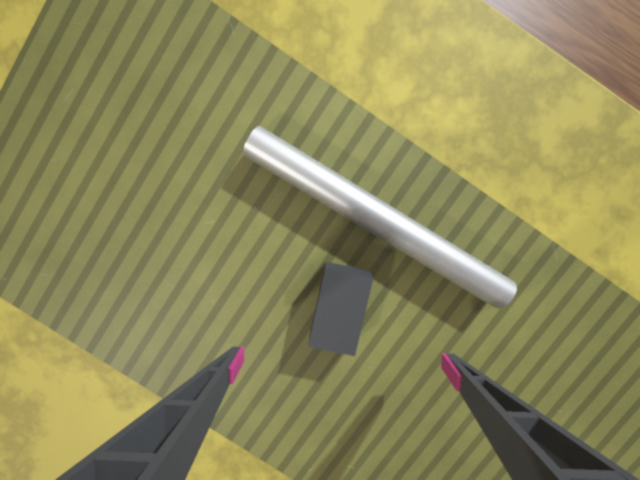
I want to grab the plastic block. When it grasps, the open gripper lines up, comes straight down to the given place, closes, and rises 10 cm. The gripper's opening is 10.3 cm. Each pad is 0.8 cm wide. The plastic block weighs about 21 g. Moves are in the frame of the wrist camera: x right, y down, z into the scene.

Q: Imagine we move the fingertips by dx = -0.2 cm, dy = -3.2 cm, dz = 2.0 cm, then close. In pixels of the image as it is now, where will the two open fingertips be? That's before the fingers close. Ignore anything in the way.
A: (248, 287) and (424, 292)

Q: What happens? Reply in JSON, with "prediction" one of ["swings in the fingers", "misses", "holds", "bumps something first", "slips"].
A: {"prediction": "holds"}

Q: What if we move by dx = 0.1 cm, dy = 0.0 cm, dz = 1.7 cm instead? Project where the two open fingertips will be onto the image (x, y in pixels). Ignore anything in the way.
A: (251, 344) and (431, 350)

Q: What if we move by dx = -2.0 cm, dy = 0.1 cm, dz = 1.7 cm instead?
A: (217, 345) and (395, 350)

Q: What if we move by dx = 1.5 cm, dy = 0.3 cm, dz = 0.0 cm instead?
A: (273, 360) and (470, 366)
